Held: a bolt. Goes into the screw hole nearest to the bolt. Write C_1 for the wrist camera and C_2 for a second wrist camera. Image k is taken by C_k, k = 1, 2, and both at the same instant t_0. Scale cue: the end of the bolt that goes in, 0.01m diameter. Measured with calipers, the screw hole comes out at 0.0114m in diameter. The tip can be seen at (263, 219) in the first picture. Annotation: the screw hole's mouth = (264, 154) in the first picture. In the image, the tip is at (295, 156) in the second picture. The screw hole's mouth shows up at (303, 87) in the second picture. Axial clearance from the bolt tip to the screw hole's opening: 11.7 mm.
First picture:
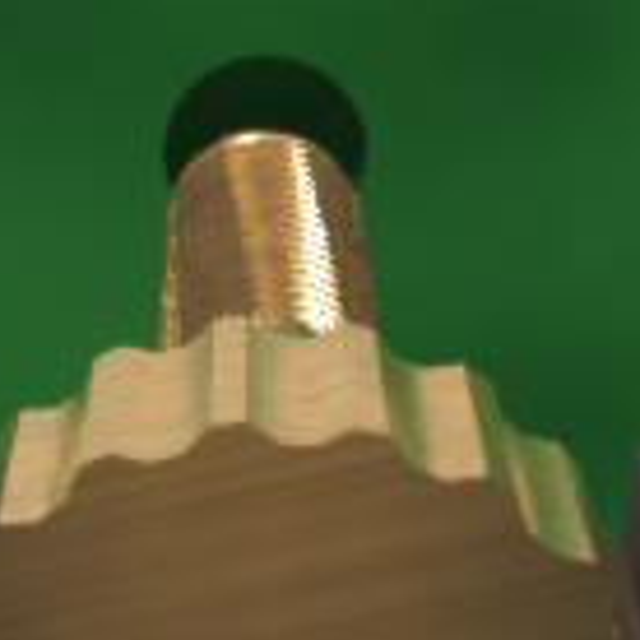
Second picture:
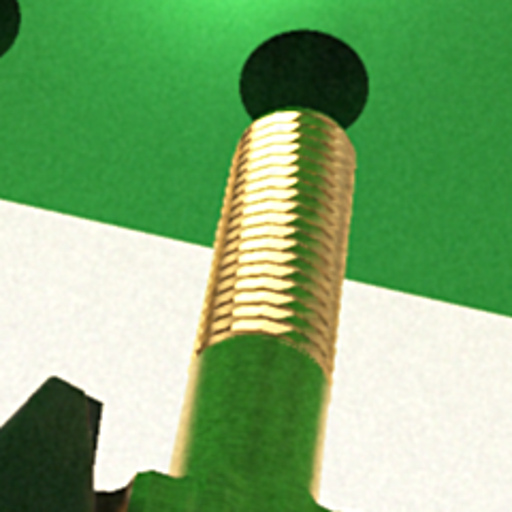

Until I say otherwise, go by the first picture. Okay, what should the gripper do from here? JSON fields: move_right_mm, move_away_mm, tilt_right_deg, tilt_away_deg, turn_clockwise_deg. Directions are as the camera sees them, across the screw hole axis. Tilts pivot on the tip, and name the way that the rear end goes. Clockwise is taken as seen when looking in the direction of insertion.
{"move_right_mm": 0.1, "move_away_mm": -0.2, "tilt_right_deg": 0, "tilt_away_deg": 0, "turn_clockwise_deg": 0}
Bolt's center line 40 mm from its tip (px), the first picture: (271, 528)
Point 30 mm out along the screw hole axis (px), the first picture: (268, 335)
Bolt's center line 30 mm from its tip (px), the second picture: (257, 392)
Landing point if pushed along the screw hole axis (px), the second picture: (305, 86)
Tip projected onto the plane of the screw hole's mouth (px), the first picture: (262, 157)
